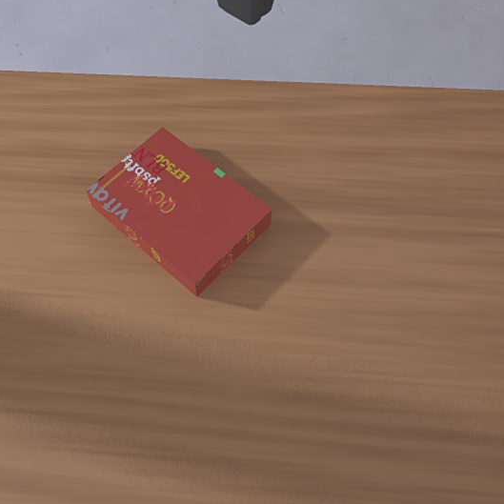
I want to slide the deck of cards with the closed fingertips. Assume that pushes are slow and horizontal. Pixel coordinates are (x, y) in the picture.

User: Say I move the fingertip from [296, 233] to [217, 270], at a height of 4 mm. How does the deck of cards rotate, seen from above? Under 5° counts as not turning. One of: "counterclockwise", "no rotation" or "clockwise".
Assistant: clockwise
